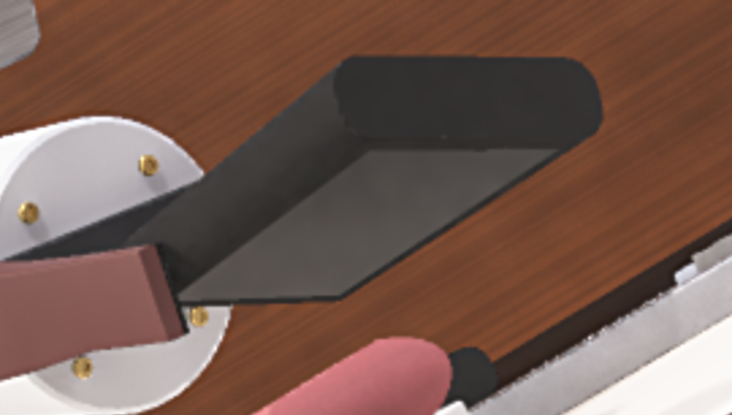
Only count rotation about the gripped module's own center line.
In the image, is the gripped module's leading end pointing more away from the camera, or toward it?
toward
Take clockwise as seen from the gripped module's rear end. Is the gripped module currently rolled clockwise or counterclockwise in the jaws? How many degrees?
counterclockwise, 18.9 deg
